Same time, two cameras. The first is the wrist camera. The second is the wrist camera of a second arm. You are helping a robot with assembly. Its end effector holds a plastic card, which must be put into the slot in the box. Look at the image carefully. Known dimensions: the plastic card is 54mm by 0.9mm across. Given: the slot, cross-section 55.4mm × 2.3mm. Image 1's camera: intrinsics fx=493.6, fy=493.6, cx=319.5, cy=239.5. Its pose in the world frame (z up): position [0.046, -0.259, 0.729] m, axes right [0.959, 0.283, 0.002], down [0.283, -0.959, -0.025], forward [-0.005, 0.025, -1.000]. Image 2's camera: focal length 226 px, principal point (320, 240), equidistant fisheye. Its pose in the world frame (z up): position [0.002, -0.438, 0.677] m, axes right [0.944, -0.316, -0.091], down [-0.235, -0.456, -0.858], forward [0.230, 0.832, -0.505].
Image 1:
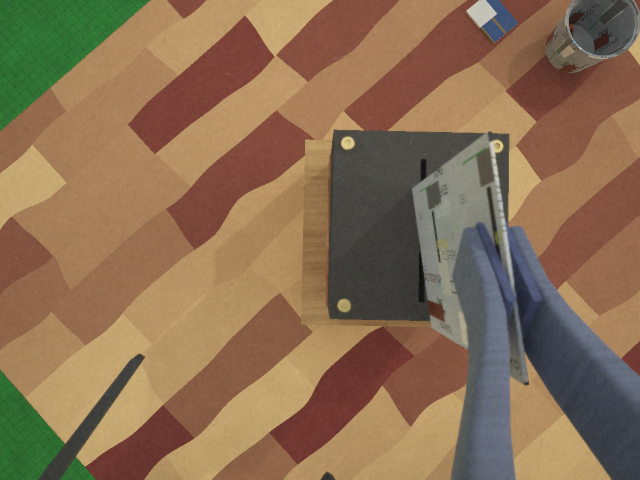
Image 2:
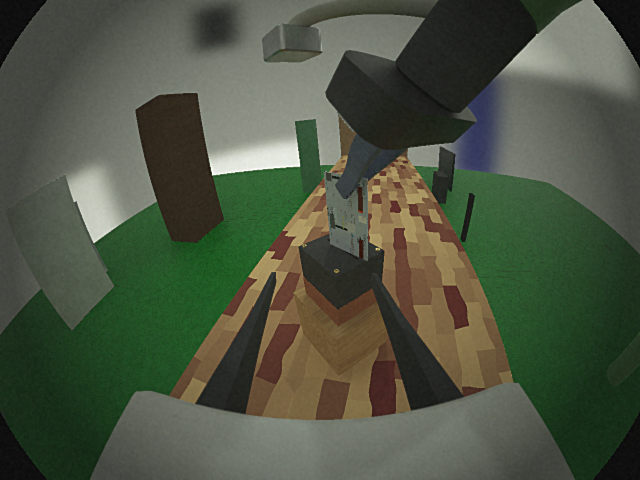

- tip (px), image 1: (422, 257)
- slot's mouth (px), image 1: (422, 230)
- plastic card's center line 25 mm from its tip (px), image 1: (438, 257)
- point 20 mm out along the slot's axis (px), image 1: (434, 227)
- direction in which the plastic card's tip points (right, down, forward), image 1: [0.00, 0.04, 1.00]
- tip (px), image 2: (347, 251)
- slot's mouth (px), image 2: (341, 248)
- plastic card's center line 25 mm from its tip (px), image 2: (346, 231)
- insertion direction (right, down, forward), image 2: [0.09, 0.86, 0.51]
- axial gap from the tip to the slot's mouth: 0.7 mm
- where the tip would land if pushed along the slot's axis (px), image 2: (347, 252)
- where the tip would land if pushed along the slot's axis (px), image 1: (422, 257)
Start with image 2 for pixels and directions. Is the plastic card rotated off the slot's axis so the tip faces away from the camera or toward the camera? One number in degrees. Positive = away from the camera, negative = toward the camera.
-0.5
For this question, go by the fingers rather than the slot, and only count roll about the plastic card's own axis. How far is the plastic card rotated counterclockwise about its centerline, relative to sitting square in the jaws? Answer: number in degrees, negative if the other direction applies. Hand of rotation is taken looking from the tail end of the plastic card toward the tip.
6.4
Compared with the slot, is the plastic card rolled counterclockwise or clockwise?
counterclockwise
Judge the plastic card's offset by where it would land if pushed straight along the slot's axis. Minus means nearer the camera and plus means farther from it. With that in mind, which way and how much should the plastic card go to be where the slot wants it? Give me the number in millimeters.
+8.2 mm
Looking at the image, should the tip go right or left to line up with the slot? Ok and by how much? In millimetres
6.5 mm left
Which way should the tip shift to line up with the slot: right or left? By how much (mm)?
6.5 mm left
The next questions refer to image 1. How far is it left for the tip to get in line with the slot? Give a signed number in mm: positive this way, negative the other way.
-0.1
